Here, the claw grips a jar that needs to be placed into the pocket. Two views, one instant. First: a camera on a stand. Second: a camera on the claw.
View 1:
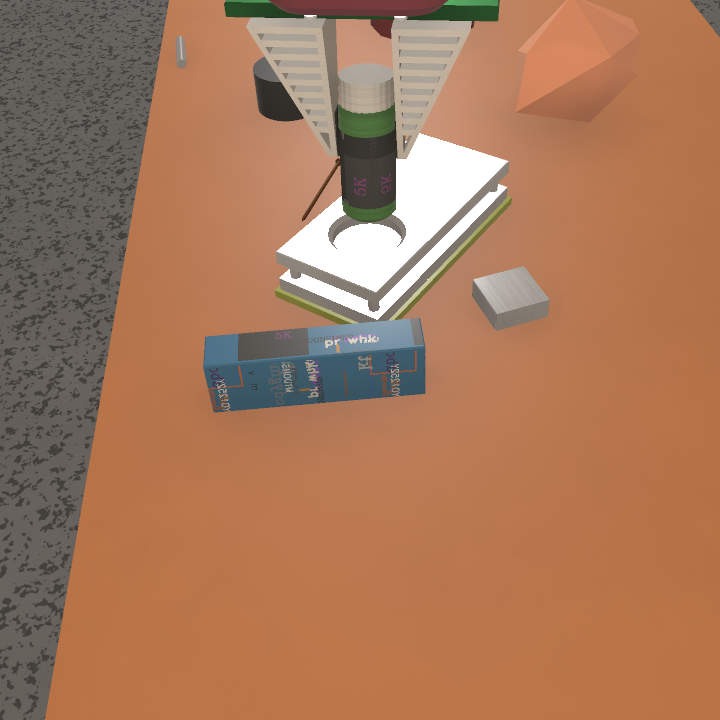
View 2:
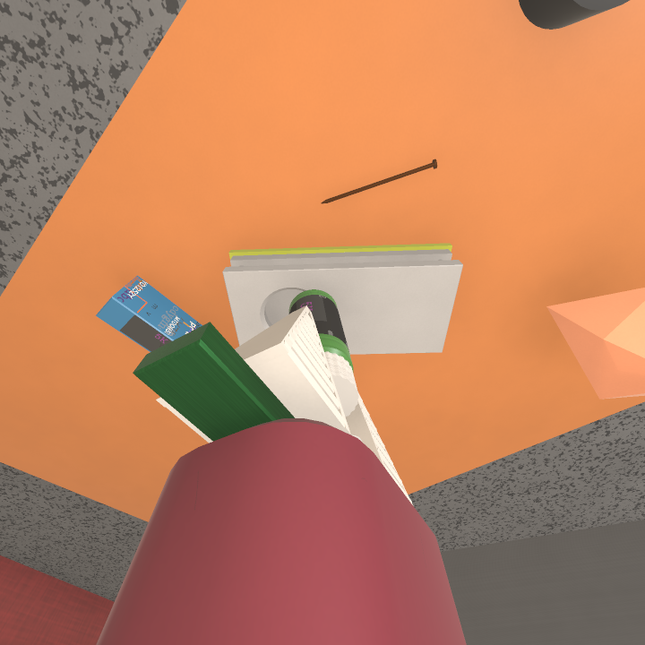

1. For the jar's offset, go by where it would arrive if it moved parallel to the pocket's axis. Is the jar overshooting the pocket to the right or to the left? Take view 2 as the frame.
right
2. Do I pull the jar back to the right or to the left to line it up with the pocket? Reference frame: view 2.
left
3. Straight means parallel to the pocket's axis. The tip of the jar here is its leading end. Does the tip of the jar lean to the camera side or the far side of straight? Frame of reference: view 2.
It leans to the far side, by 3°.
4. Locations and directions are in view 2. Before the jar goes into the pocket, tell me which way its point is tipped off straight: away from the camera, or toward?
Away
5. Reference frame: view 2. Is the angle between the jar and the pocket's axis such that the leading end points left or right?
left
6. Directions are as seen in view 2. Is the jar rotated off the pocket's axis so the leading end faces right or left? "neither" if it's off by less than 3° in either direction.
left
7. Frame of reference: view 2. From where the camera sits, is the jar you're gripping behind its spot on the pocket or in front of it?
In front
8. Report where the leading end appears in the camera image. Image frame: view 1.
(369,210)
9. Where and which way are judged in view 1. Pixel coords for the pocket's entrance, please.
(367,232)
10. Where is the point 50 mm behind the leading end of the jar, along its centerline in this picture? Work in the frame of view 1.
(366,106)
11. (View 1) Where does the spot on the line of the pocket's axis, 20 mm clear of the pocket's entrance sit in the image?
(365,195)
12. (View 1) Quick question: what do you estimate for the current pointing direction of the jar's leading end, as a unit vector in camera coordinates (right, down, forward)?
[0.03, 0.78, 0.63]
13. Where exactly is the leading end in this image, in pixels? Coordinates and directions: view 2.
(313,309)
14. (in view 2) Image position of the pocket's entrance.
(293,317)
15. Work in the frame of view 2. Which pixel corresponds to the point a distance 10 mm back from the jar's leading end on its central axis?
(314,319)
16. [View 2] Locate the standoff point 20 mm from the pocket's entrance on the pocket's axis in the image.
(289,339)
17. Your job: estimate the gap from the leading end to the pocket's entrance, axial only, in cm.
0.3 cm
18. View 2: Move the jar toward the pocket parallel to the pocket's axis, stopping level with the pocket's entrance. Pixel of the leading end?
(313,306)
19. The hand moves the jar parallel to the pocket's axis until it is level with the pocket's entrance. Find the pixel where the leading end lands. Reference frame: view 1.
(369,216)
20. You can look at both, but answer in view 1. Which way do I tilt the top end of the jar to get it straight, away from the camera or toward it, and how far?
Toward the camera, 5 degrees
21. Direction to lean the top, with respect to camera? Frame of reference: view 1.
Toward the camera.
